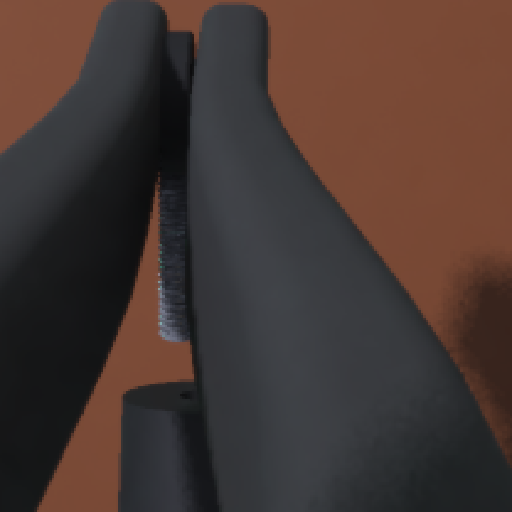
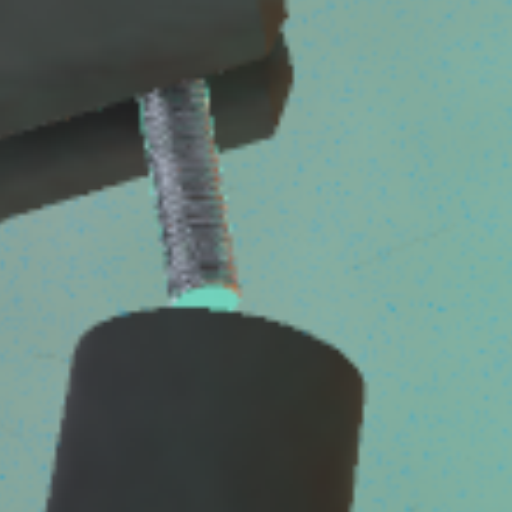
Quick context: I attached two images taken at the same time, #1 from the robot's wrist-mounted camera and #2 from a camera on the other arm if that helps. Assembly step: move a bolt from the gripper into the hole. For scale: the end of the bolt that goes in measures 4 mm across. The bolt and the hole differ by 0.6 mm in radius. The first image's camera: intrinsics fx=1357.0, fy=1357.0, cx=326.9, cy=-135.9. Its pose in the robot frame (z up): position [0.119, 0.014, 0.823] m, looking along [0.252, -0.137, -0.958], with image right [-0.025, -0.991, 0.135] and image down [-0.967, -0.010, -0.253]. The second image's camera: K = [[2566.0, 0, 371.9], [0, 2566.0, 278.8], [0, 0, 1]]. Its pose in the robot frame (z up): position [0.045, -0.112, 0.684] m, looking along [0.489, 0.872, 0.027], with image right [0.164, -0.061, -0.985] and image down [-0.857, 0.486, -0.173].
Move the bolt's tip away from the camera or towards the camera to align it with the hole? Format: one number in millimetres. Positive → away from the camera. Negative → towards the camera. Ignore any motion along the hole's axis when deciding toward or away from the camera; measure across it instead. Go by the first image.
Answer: 1.6
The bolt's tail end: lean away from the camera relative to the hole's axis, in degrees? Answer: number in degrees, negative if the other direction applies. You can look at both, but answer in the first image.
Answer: -16
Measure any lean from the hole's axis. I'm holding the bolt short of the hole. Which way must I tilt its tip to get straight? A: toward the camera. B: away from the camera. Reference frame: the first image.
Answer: A
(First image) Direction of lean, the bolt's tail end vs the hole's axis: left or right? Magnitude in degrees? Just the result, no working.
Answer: 2° left
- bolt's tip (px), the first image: (181, 333)
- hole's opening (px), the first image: (208, 394)
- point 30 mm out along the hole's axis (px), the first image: (215, 54)
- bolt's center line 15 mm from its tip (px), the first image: (179, 166)
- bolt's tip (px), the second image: (205, 303)
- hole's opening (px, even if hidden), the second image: (219, 376)
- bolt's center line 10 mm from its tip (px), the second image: (180, 149)
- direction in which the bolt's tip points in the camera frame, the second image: [0.17, 0.86, -0.49]
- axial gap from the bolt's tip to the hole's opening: 5.5 mm
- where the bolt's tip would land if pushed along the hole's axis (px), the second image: (191, 394)
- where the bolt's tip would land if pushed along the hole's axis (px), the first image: (179, 398)
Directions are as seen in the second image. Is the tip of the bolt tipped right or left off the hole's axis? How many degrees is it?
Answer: 15° right
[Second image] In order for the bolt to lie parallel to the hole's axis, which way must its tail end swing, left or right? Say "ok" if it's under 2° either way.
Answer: right
